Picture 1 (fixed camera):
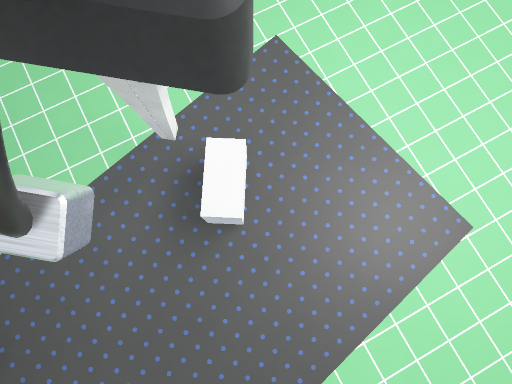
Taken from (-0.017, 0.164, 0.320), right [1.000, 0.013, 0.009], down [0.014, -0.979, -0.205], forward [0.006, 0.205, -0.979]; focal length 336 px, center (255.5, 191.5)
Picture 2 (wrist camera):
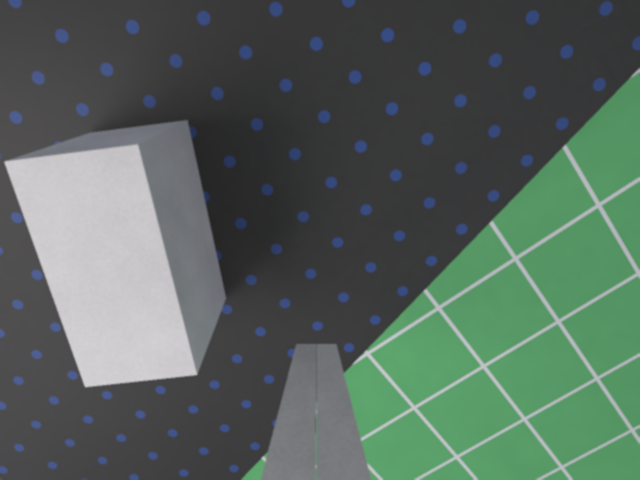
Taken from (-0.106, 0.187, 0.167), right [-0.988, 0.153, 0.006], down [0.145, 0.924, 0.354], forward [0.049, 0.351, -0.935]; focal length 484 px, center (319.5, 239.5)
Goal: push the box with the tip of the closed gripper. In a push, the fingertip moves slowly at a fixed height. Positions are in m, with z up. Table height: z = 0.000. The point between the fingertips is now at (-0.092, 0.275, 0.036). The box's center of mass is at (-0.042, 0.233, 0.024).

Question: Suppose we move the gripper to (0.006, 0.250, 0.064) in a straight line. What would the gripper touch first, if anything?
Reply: The box
